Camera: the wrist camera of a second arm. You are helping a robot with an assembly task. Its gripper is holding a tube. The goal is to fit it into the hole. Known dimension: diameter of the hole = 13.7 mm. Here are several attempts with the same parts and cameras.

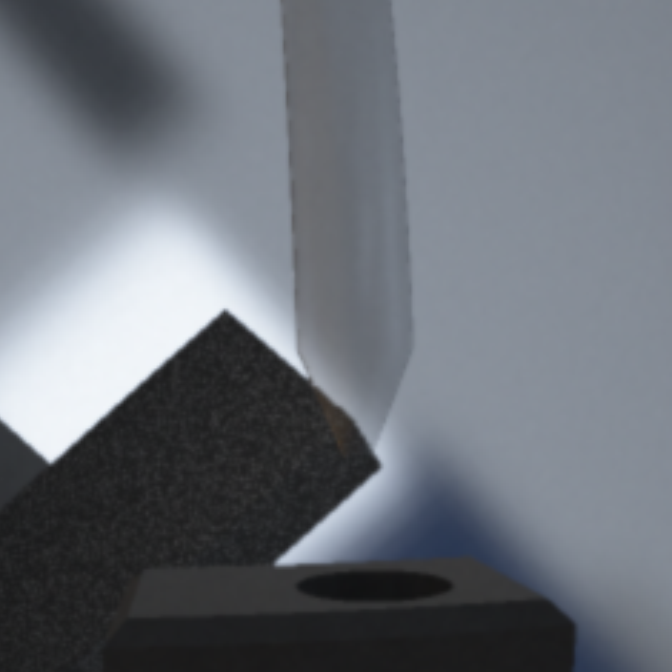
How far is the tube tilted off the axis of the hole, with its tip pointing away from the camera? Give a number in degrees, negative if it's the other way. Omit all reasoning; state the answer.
0

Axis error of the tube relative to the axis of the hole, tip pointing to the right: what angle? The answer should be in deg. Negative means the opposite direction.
0

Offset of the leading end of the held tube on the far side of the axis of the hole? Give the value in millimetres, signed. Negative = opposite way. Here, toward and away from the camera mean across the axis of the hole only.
0
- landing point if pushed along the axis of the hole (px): (358, 584)
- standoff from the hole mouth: 11 mm

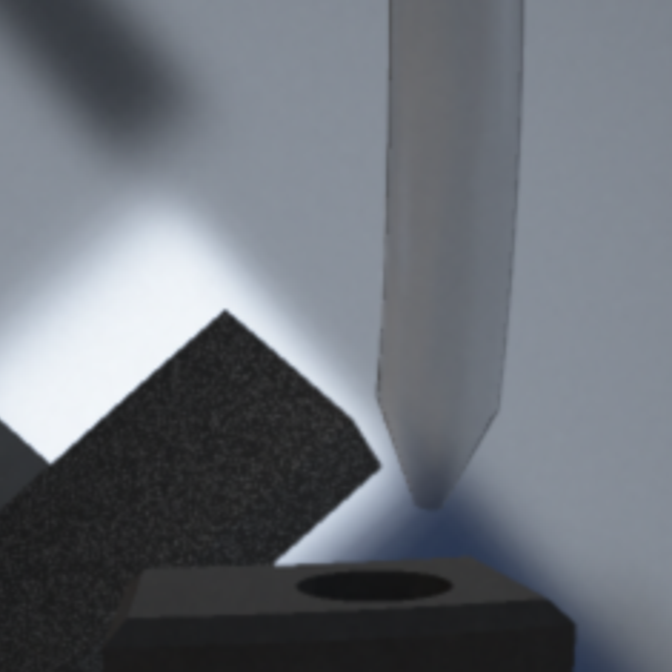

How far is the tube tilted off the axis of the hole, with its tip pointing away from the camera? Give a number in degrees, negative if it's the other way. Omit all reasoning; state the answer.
18

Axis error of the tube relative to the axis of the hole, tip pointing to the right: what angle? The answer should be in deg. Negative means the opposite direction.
-5

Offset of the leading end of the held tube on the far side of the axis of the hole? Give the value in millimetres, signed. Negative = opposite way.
-1
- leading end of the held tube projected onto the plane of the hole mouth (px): (427, 587)
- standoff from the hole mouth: 7 mm

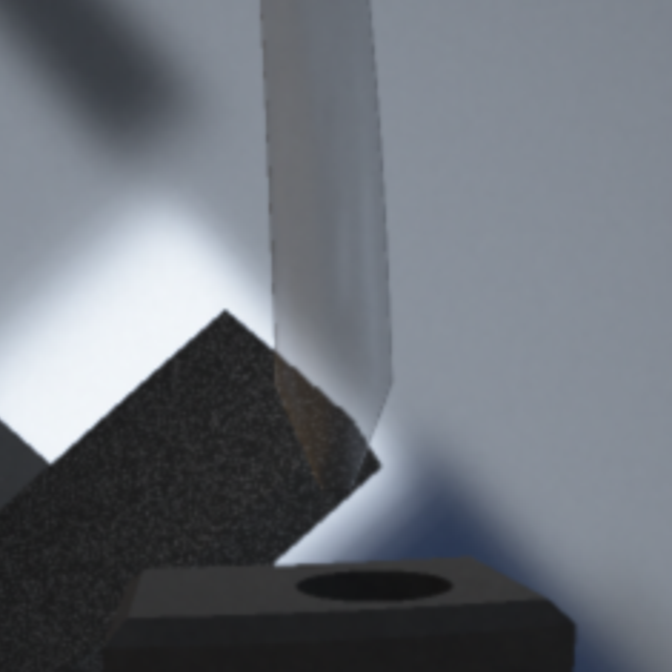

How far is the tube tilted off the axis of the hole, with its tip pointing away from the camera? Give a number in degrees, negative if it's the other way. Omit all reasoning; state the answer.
0

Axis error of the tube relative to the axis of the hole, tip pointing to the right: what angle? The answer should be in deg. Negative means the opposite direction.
0

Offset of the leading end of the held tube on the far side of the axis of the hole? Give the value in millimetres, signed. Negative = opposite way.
0
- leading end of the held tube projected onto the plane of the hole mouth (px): (337, 584)
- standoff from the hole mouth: 8 mm

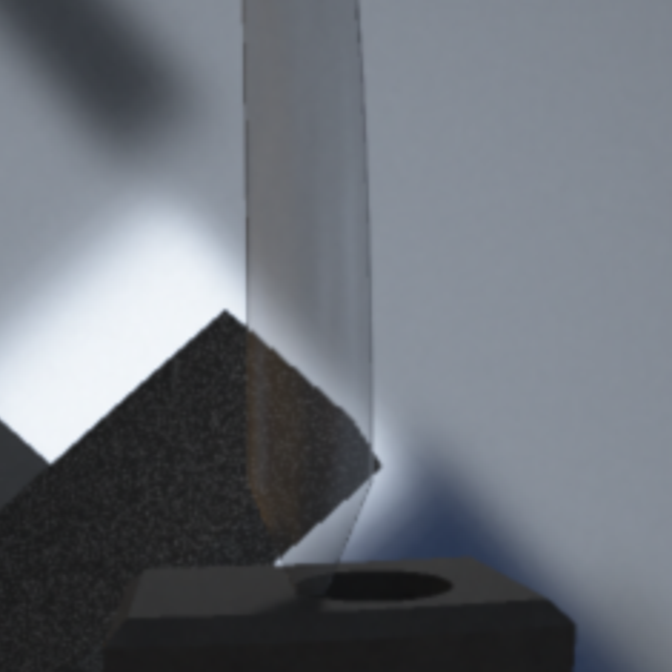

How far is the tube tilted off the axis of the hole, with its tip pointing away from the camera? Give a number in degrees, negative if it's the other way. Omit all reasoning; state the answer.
0

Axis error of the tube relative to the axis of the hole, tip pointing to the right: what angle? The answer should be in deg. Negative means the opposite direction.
-1

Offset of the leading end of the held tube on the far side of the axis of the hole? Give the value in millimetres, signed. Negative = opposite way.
-5
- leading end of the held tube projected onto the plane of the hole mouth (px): (309, 597)
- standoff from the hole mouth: 0 mm

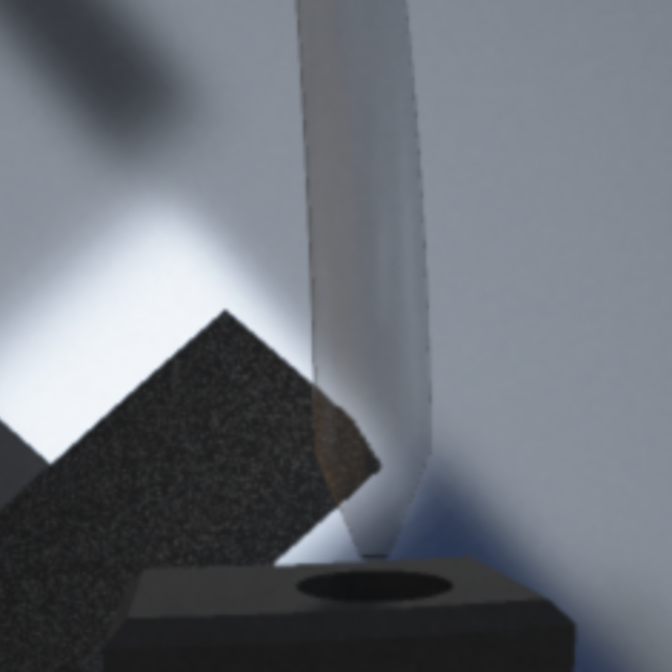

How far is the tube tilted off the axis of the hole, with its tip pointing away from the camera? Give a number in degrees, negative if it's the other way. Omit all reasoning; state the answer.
0

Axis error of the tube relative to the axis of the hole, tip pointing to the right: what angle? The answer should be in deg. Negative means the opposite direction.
0

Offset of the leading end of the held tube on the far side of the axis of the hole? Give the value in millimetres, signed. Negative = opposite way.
0
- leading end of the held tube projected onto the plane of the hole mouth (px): (374, 584)
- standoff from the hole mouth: 2 mm

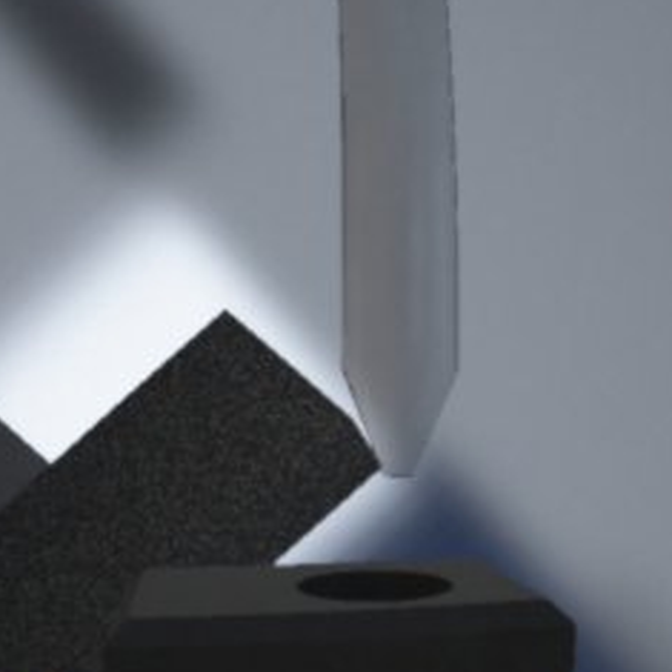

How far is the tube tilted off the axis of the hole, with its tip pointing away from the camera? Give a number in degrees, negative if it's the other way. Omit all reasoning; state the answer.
-1

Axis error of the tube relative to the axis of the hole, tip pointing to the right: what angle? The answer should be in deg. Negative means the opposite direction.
-2

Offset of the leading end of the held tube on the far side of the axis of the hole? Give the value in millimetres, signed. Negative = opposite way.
0
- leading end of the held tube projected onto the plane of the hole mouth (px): (397, 585)
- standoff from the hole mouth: 9 mm
